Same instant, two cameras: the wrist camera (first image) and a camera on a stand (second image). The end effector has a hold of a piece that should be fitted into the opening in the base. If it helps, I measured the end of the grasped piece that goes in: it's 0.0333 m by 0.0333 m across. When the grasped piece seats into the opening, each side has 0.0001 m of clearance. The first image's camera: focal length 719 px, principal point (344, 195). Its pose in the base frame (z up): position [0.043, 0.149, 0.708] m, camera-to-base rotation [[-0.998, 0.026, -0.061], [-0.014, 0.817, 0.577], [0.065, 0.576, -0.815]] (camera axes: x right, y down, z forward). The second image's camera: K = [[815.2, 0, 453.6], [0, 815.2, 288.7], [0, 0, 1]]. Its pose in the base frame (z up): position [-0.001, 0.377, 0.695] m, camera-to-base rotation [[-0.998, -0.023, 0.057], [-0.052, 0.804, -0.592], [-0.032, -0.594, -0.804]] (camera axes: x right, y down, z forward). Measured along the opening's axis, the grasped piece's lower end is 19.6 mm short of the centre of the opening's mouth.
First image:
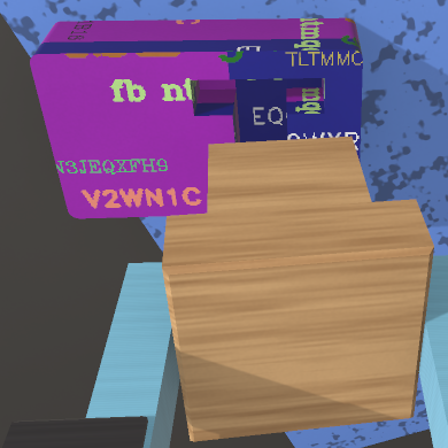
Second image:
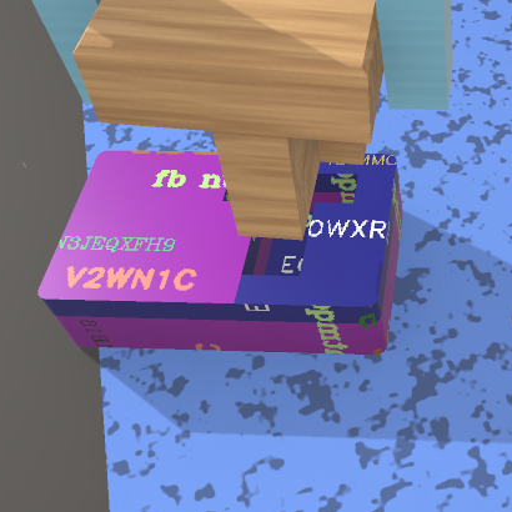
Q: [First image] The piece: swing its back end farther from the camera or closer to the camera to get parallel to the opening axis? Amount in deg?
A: Farther, 0.4°
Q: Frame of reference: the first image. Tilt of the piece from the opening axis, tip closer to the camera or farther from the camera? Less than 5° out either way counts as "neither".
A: neither
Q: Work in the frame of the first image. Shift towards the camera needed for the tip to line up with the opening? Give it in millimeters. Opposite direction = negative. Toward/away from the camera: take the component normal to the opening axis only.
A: 5
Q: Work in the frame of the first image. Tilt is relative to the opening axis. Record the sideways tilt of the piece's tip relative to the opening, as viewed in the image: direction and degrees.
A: Left, 4.6°
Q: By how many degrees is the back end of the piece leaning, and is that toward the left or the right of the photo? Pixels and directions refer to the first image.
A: 4.6°, toward the right.
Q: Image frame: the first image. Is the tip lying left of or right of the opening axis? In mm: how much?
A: Right, 6 mm
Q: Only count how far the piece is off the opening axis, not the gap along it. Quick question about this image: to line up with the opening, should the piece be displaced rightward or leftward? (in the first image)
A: It should be displaced leftward.
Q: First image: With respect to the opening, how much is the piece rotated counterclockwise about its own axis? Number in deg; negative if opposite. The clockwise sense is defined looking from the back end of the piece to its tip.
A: -0.5
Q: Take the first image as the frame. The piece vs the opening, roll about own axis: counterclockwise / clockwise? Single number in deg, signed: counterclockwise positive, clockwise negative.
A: -0.5
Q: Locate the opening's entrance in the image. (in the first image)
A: (261, 137)
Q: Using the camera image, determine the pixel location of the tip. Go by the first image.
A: (282, 196)
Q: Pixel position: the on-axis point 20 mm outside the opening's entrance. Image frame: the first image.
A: (258, 179)
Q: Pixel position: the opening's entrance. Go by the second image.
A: (282, 221)
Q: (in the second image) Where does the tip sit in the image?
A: (285, 183)
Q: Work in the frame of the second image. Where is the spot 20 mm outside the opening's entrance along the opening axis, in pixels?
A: (265, 164)
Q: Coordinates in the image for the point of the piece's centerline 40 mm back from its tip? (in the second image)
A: (260, 32)
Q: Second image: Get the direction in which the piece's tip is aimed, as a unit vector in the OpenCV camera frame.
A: [-0.05, 0.59, 0.80]
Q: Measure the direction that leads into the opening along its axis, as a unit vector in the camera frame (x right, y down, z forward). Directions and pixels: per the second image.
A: [0.03, 0.59, 0.80]
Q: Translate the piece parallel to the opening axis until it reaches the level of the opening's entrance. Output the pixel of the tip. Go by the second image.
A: (301, 239)
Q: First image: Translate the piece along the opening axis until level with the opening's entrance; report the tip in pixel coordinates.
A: (283, 154)
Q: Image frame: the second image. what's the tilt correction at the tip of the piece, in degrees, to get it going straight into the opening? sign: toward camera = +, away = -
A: +1.6°
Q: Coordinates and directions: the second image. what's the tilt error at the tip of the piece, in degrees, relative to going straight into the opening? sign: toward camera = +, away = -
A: -1.6°
